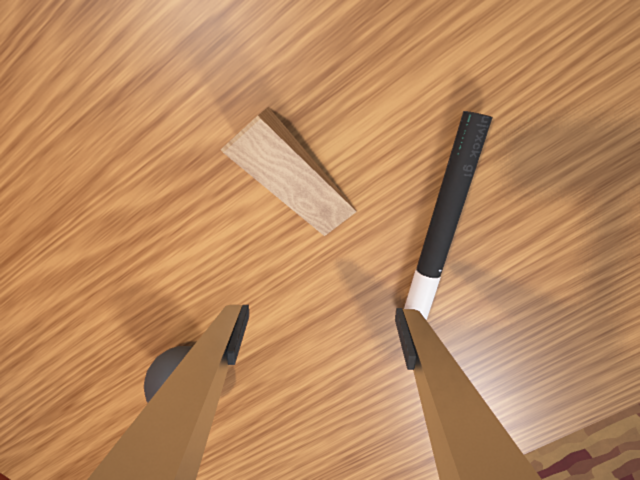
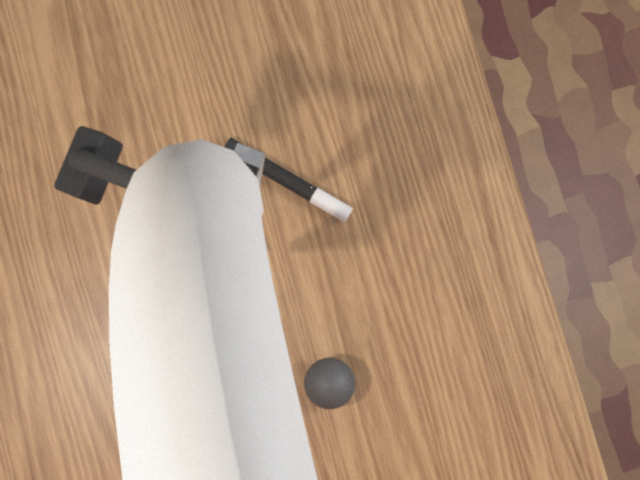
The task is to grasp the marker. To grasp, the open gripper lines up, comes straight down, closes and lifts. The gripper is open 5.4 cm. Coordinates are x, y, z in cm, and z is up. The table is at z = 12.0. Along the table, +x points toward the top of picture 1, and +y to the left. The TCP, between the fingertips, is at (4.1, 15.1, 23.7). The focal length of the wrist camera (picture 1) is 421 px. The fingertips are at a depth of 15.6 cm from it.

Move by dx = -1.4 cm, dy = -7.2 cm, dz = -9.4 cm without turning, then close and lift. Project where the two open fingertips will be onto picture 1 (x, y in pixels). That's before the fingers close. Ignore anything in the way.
(400, 242) and (493, 244)

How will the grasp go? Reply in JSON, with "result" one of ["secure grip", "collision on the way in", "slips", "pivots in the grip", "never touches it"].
{"result": "never touches it"}
